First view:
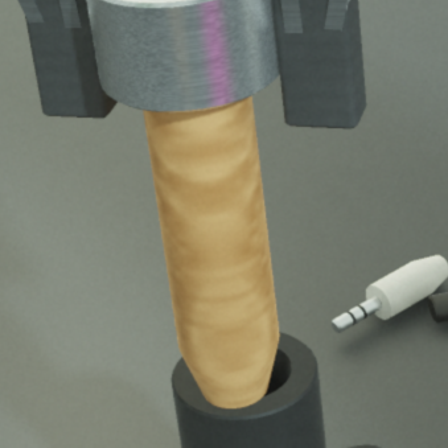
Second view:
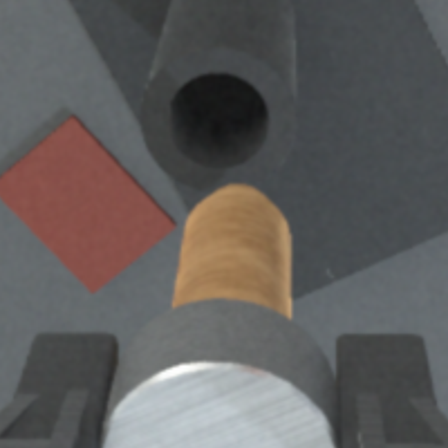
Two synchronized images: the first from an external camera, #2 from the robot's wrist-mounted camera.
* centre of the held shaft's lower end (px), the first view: (235, 387)
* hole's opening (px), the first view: (244, 370)
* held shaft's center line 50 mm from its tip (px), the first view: (198, 111)
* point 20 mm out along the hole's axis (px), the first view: (231, 272)
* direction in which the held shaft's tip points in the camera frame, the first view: [0.11, 0.89, 0.45]
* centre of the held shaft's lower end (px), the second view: (238, 215)
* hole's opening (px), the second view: (218, 121)
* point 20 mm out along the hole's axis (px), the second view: (212, 165)
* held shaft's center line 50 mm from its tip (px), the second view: (226, 370)
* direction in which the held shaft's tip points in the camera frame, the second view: [0.11, -0.29, 0.95]
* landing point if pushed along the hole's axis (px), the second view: (239, 198)
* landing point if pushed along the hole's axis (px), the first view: (239, 422)
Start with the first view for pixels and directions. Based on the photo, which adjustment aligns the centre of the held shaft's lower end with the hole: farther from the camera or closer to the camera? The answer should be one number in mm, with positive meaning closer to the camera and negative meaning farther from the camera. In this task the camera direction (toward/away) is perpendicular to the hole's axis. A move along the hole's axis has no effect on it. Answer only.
-13
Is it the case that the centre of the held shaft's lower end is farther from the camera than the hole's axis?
no
